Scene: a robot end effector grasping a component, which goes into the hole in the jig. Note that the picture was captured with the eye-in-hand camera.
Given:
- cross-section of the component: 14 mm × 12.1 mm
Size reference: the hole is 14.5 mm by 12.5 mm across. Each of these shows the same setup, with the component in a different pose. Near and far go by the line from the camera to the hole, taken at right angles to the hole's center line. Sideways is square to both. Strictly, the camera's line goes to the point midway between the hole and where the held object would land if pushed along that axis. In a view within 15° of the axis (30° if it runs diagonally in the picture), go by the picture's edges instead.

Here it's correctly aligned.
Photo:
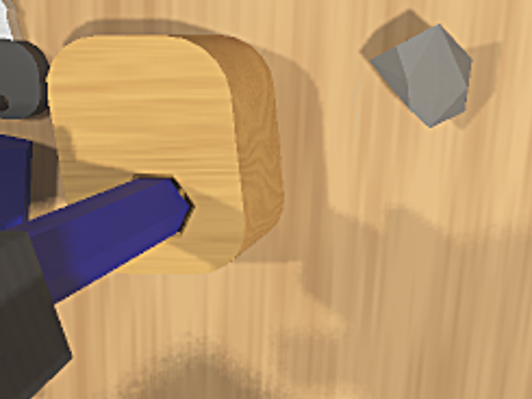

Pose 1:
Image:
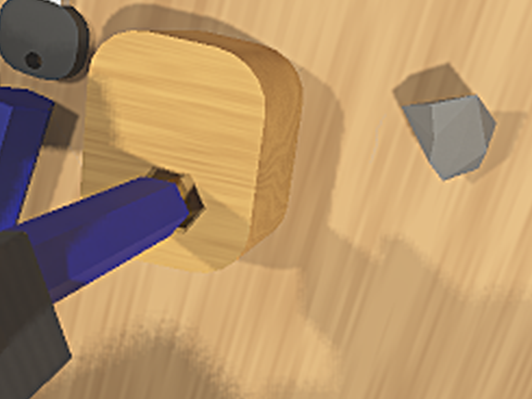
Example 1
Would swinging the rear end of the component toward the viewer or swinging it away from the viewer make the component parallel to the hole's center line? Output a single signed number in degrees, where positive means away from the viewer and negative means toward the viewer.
+1

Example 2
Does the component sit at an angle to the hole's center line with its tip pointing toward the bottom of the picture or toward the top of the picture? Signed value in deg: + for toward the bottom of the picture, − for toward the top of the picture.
0

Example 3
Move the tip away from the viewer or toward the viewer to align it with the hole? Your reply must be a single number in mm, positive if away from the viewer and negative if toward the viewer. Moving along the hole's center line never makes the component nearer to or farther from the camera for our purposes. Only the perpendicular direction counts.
0.0

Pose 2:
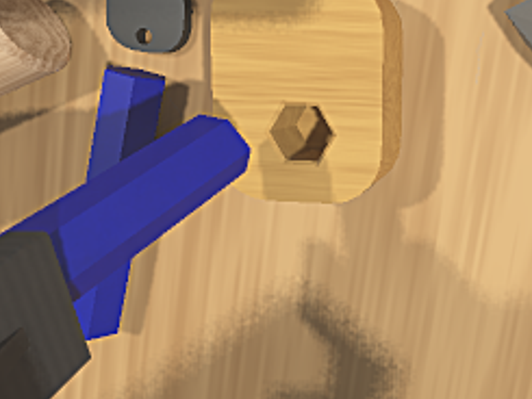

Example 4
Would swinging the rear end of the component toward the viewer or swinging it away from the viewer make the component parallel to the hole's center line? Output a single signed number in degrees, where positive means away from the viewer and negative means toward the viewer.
-28

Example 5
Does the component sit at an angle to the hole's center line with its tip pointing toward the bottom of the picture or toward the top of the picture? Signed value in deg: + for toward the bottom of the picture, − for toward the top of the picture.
-17

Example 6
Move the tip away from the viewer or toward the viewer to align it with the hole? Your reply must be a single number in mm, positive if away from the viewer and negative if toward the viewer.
-9.0

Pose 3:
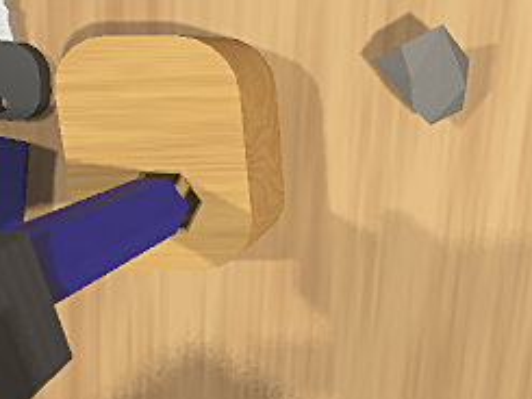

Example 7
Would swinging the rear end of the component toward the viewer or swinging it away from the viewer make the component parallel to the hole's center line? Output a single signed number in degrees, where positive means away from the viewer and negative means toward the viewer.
-3

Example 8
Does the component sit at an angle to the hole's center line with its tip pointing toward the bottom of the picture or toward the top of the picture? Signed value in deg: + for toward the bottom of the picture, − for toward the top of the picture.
0

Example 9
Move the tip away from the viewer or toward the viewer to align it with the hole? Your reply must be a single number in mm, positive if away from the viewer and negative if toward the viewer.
0.0

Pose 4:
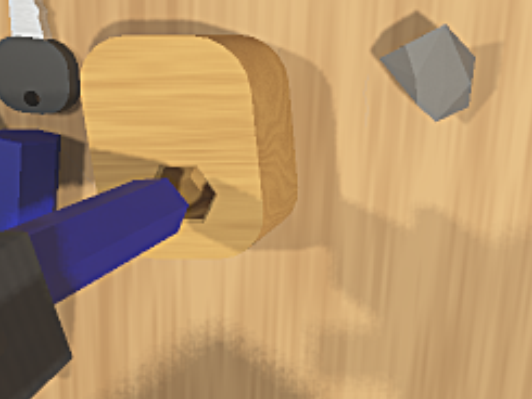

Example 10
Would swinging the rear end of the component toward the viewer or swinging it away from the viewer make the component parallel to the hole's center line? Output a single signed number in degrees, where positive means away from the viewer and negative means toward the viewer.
0

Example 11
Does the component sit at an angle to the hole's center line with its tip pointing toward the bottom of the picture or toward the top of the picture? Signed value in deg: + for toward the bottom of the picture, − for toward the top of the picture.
0
